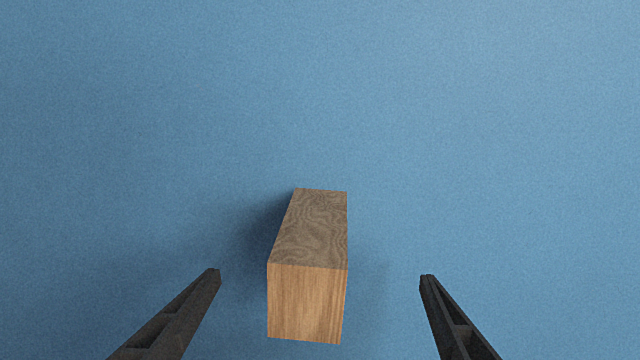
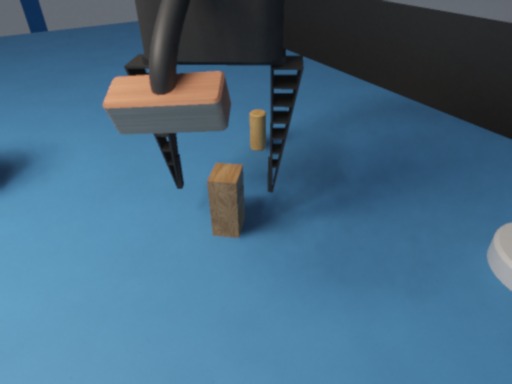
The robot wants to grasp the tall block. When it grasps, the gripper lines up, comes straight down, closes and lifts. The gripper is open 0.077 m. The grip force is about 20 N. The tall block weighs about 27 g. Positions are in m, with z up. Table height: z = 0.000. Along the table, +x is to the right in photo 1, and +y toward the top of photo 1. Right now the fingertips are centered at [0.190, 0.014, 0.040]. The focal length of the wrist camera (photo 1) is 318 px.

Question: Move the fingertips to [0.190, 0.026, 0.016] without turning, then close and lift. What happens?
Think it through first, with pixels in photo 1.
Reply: Open fingertips: [236, 220] and [410, 223]
Their height above the table: 0.016 m
Way in: clear.
The fingers overlap it by 0.044 m from their tips.
Width at the pads: 0.025 m
Once gripped, the pads press on it about 5° from head-on.
Weight: about 27 g
Center of mass: [313, 252], 0.007 m horizontally from the middle of where it's gripped
The pads can hold that.
Answer: It's held firmly, and lifts cleanly.
